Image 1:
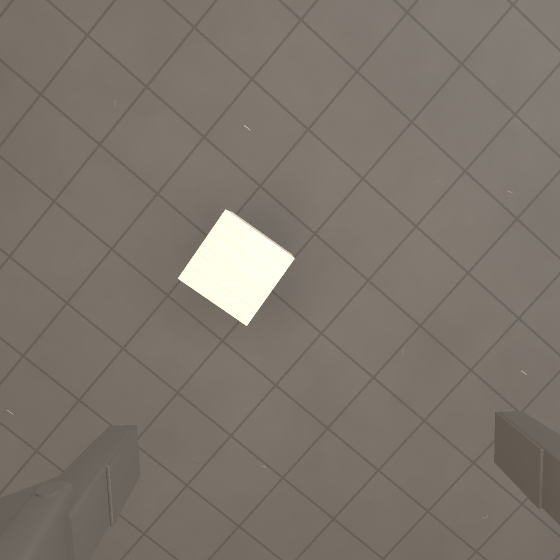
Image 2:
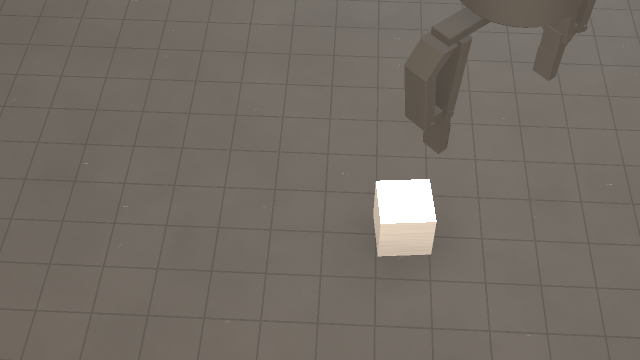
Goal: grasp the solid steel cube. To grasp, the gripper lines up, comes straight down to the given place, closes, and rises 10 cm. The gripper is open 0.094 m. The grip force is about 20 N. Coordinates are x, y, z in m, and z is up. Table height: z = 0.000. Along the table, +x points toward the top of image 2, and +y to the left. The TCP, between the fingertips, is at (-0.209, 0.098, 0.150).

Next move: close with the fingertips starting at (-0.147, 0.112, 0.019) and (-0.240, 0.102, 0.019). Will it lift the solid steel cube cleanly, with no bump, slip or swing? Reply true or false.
false
